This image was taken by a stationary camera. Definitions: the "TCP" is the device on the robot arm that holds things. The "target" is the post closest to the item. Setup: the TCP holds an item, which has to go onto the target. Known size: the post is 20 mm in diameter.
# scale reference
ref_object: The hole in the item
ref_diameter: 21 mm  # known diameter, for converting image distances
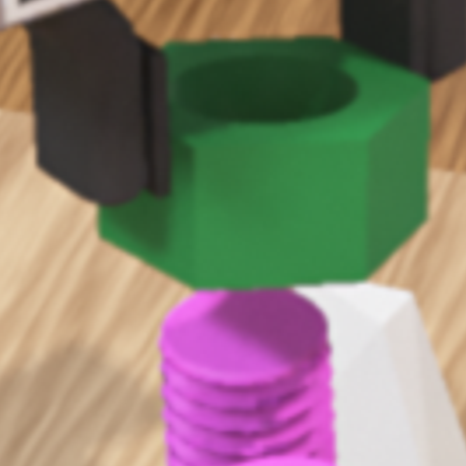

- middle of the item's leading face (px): (264, 231)
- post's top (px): (244, 327)
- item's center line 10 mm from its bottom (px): (264, 148)
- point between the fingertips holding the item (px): (258, 124)
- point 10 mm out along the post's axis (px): (240, 253)
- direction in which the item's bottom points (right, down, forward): [-0.03, 0.95, 0.32]
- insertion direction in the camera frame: [0.00, 0.87, 0.49]
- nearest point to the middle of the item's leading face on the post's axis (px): (238, 214)
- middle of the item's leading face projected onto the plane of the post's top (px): (269, 344)
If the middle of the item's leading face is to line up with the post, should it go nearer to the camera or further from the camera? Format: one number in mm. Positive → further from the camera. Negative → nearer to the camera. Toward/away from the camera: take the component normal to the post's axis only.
4
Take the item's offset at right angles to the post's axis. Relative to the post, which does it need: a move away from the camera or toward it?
away
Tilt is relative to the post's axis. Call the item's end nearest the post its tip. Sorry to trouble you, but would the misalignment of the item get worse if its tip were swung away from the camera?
No
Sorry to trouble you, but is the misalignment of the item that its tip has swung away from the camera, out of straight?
No
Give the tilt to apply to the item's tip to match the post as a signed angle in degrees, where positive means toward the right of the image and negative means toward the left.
+2.8°
